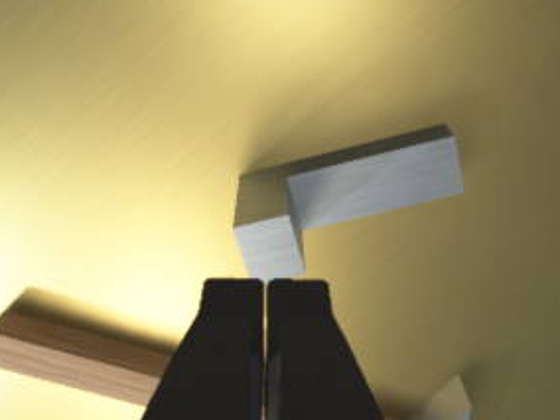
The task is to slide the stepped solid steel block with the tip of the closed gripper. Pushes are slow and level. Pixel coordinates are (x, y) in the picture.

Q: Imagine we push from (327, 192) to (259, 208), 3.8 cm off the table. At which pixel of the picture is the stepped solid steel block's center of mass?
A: (323, 198)

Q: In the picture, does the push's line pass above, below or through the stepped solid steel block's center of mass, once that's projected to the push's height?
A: Above it

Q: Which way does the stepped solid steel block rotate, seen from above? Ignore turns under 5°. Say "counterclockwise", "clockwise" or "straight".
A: counterclockwise
